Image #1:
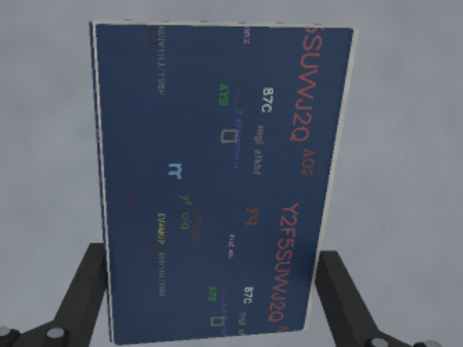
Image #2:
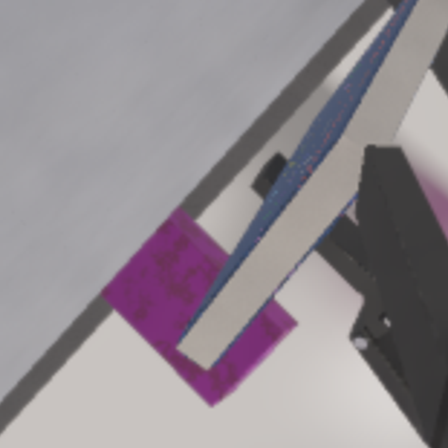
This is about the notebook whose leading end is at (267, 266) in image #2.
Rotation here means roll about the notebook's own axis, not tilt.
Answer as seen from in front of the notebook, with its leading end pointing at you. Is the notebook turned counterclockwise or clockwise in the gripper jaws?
Counterclockwise
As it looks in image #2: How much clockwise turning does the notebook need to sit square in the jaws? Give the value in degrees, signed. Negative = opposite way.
10
